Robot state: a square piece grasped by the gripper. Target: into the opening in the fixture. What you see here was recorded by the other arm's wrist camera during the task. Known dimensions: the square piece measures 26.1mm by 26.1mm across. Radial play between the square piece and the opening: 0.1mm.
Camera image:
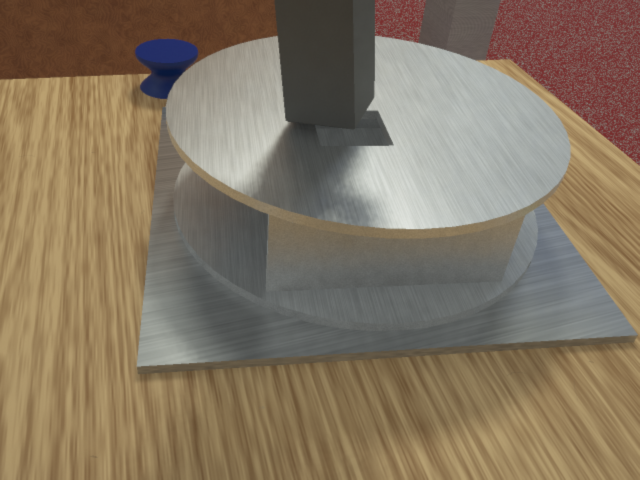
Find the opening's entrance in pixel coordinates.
(351, 127)
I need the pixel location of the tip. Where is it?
(331, 110)
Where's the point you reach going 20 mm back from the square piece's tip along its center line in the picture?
(329, 58)
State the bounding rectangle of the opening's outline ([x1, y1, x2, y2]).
[310, 110, 394, 146]
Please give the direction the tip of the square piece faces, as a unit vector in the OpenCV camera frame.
[0.05, 0.79, 0.61]
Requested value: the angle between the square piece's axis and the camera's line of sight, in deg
64
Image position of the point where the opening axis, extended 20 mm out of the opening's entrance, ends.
(357, 76)
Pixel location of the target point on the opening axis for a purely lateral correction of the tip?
(352, 119)
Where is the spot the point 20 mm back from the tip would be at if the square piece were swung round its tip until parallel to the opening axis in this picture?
(336, 58)
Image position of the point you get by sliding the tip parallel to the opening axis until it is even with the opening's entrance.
(330, 118)
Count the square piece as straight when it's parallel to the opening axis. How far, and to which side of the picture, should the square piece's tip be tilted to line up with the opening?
7° to the left
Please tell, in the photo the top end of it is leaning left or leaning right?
left
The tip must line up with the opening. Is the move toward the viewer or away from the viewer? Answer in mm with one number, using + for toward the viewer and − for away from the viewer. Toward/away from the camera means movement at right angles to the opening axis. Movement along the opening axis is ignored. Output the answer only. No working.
5
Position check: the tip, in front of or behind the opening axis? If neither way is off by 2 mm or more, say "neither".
behind
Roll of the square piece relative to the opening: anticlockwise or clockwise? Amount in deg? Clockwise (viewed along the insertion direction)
28° clockwise
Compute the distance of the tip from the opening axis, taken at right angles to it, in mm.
10
